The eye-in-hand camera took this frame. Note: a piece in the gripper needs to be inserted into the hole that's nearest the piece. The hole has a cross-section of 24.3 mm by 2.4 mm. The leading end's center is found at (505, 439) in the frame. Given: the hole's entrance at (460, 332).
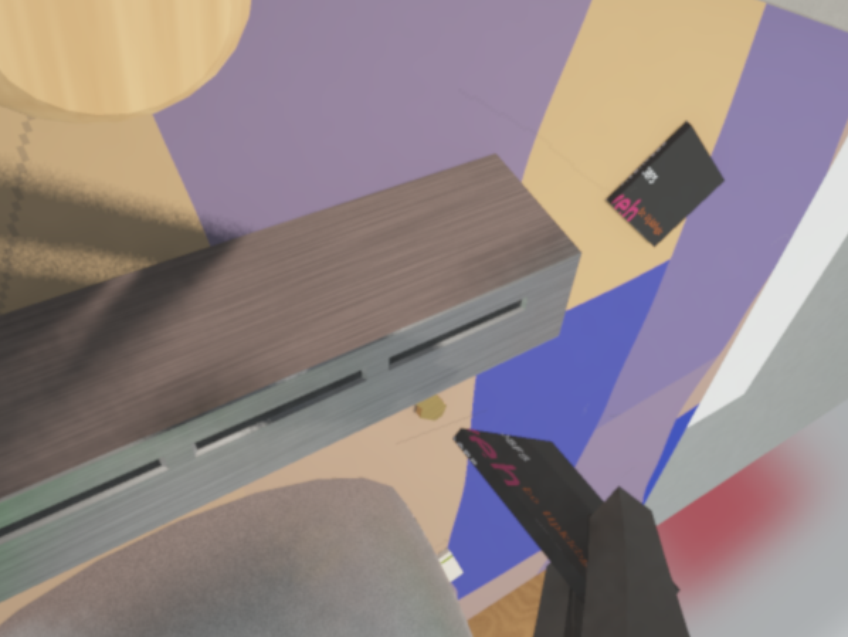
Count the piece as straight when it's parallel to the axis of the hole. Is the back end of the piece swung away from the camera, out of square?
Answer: No

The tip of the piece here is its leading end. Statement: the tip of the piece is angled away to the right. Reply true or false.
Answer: false

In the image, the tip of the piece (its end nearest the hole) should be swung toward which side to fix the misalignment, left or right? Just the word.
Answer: right

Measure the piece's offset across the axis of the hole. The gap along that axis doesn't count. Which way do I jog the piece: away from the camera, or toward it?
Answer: away

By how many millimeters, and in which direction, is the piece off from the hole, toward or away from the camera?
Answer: 1.7 mm toward the camera

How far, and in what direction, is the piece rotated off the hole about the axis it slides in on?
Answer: 44.0 degrees clockwise

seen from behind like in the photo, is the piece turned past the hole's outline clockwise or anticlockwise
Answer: clockwise

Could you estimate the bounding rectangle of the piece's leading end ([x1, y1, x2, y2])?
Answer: [451, 426, 551, 449]

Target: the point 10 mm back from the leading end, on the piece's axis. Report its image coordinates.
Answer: (545, 486)

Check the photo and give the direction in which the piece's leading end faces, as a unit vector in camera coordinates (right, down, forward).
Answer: [-0.63, -0.66, 0.40]

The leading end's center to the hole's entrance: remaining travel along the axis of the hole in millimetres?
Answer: 19.8 mm

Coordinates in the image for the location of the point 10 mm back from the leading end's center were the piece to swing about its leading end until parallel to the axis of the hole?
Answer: (543, 490)

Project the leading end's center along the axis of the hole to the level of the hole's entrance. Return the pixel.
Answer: (434, 344)

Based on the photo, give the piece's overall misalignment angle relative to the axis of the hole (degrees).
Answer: 6.6
